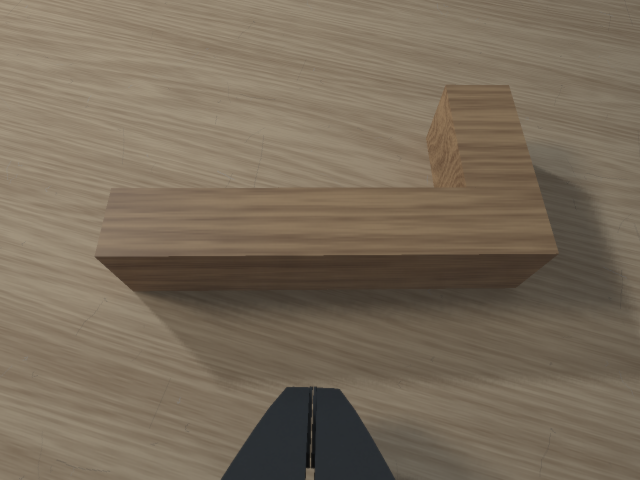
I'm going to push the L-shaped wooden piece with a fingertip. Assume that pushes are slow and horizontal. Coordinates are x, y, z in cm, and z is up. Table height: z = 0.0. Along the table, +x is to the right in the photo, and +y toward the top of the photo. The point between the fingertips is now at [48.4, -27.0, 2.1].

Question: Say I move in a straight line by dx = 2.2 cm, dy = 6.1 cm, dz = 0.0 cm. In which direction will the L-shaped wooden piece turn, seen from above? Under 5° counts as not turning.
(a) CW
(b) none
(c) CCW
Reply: b

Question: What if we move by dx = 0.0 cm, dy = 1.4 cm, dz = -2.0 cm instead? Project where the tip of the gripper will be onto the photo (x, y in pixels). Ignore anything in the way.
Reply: [313, 356]

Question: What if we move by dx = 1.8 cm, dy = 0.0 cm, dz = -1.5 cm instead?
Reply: [369, 399]

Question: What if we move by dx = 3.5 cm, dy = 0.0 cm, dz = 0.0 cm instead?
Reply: [436, 393]

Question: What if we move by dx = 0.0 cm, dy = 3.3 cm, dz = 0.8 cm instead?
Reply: [313, 276]

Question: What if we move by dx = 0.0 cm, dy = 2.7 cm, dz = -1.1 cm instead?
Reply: [313, 313]

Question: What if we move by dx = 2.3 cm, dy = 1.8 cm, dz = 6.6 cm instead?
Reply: [451, 233]
